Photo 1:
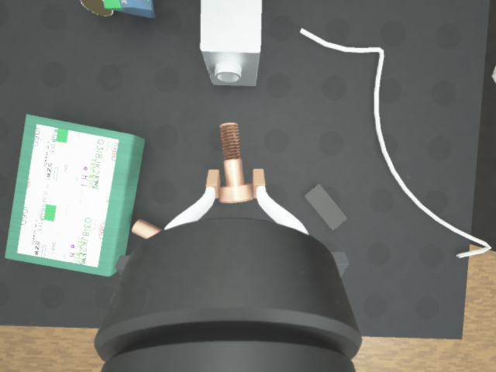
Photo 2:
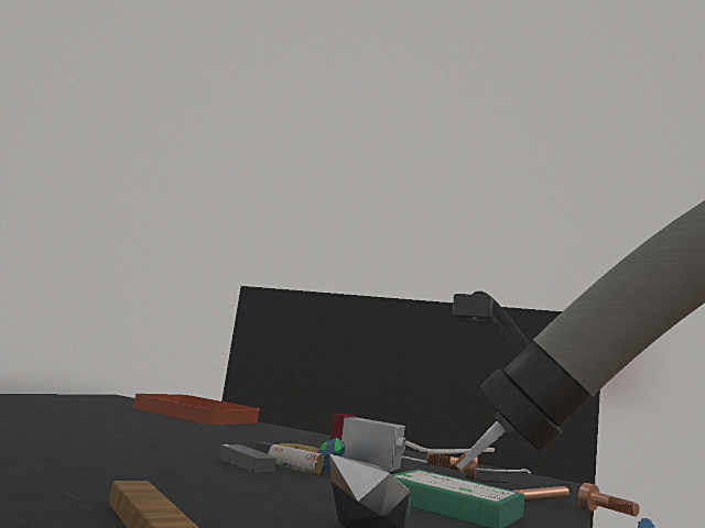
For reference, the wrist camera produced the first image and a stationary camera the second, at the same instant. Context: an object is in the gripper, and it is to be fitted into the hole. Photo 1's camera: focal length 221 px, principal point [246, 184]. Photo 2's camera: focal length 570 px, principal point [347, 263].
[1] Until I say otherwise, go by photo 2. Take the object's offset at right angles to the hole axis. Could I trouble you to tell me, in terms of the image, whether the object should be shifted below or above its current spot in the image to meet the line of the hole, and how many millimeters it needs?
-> Above, 8.2 mm
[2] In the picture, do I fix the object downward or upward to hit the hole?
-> Fix it upward in the picture.
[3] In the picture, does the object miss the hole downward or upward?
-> It misses downward in the picture.
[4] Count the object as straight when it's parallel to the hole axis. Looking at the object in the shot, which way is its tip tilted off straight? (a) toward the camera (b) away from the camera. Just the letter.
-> a
